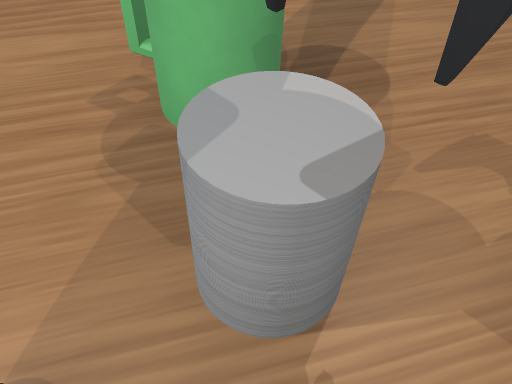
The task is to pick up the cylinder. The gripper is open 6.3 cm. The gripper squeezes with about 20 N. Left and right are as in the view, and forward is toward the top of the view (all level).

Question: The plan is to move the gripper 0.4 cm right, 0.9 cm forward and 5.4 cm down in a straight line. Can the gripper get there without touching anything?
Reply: Yes
